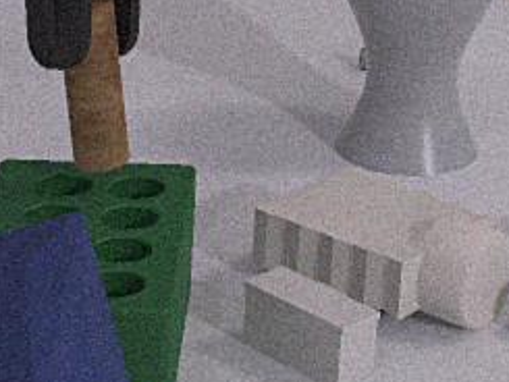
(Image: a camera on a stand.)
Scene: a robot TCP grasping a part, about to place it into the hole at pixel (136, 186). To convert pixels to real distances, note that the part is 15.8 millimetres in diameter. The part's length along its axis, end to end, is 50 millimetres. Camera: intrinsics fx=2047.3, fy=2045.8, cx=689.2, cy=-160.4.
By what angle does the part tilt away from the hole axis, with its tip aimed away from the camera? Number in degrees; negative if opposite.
3
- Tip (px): [102, 159]
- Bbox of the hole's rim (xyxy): [108, 175, 164, 197]
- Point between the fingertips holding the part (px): [84, 63]
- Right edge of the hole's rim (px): [164, 186]
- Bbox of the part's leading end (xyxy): [74, 147, 129, 172]
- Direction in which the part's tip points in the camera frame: [0.01, 0.95, 0.31]
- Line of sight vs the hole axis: 66°
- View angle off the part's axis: 64°
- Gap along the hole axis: 8.7 mm
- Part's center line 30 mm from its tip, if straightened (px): [105, 63]
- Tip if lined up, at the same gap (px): [137, 159]
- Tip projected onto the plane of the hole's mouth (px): [100, 187]
